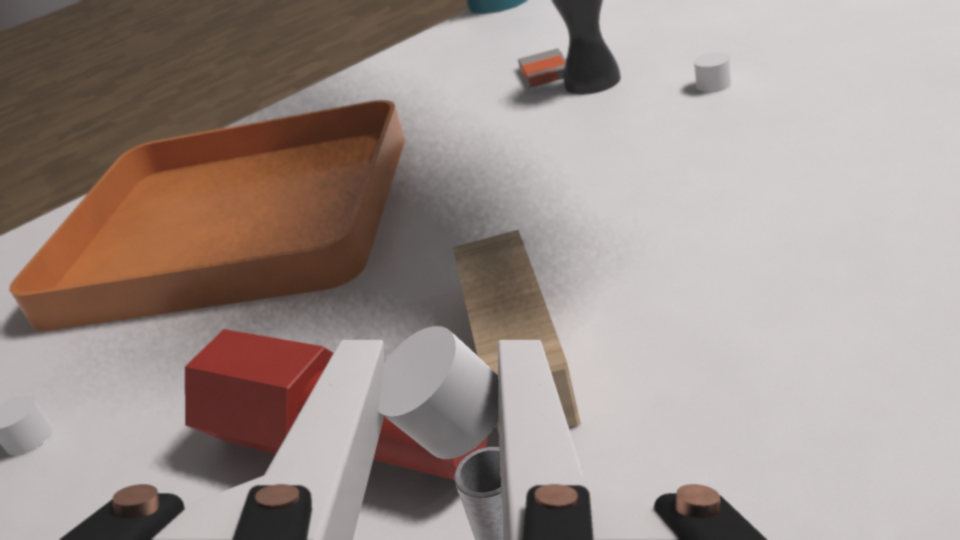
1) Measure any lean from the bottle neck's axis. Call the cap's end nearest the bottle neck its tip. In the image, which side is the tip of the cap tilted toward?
Right

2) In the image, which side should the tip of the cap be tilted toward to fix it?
Left

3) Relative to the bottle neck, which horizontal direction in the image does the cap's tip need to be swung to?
Left

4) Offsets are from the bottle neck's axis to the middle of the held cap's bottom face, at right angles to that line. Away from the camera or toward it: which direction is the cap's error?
Toward the camera.
